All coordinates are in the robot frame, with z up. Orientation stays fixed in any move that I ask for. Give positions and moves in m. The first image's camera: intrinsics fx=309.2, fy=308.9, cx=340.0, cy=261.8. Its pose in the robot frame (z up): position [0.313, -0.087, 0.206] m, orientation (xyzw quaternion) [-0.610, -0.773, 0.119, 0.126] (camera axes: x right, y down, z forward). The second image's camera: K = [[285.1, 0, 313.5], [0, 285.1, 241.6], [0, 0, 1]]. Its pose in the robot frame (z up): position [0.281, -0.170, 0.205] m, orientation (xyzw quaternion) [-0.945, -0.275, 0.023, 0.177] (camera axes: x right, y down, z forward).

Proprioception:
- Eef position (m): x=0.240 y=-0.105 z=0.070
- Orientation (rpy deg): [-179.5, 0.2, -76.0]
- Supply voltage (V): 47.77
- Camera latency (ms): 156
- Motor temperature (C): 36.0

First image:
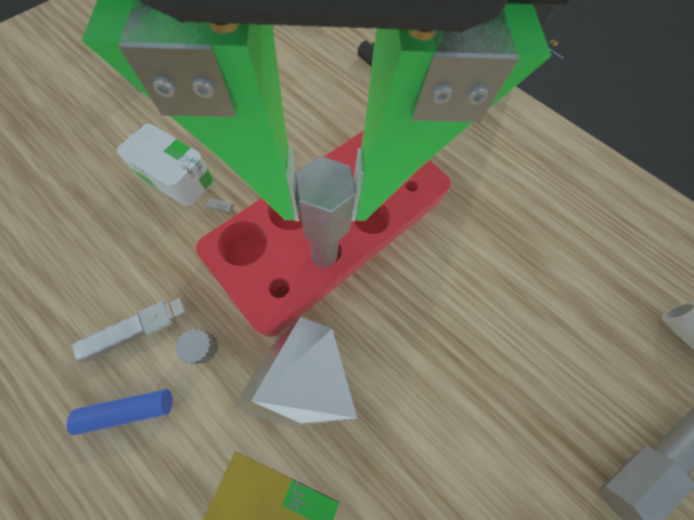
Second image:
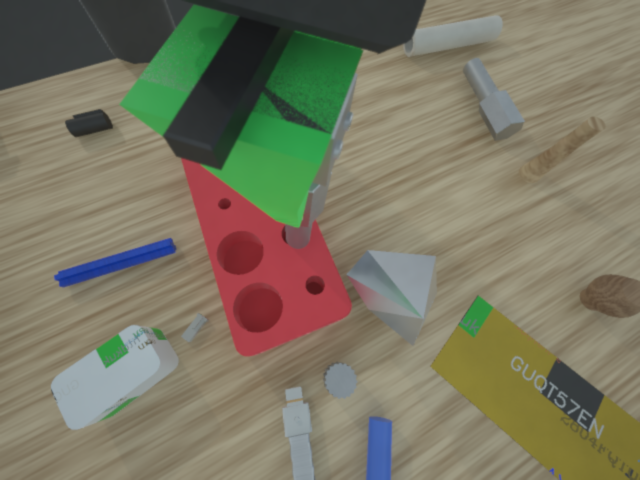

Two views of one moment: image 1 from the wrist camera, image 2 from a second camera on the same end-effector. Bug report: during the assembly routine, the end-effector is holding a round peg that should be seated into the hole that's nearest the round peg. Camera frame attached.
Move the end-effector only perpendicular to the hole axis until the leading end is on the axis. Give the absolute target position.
x=0.236 y=-0.104 z=0.070

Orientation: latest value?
[-179.5, 0.2, -76.0]
